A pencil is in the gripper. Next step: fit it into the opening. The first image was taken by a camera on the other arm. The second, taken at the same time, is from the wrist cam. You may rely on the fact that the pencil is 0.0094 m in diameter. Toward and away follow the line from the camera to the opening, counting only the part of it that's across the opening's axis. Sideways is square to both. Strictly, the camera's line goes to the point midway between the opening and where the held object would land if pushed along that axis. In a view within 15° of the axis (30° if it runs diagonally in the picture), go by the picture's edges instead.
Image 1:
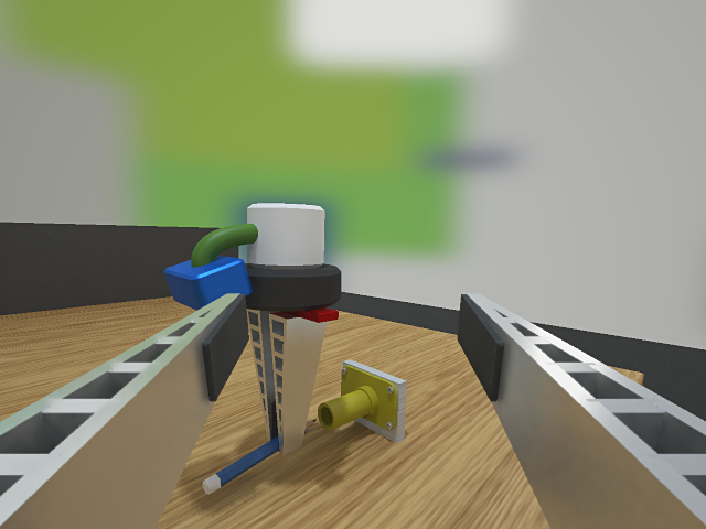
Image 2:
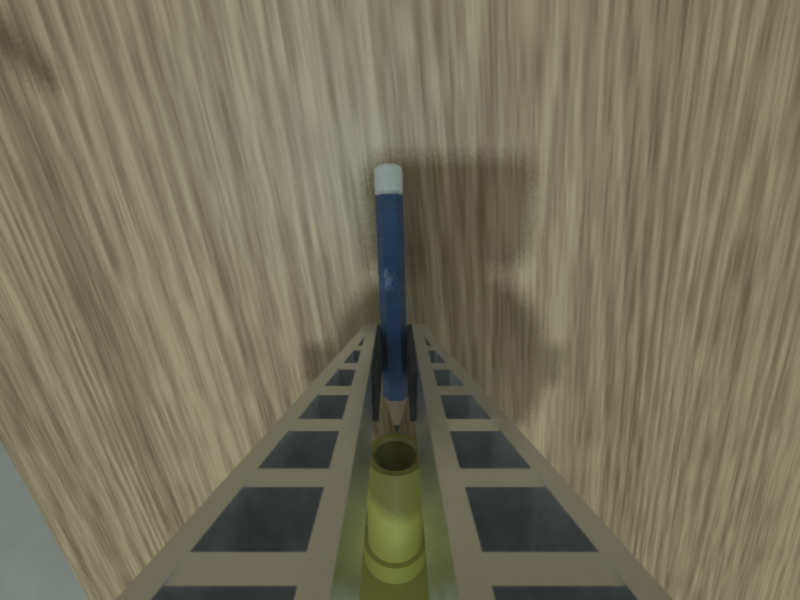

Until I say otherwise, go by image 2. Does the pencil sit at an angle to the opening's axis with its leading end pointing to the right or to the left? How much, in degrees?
right, 2°
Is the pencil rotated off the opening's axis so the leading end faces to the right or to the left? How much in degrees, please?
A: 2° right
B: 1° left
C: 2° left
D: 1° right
A
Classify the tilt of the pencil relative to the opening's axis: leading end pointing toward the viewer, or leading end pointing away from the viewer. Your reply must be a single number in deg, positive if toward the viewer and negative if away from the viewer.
9
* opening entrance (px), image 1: (325, 416)
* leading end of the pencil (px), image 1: (316, 419)
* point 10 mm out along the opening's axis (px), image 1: (316, 420)
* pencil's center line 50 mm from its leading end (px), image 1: (263, 452)
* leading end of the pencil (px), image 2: (397, 432)
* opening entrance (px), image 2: (395, 452)
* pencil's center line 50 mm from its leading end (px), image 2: (392, 299)
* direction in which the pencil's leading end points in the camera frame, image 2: [0.03, 0.99, 0.14]
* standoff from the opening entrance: 9.7 mm
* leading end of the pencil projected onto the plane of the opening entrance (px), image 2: (397, 453)
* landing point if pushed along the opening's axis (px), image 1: (325, 416)
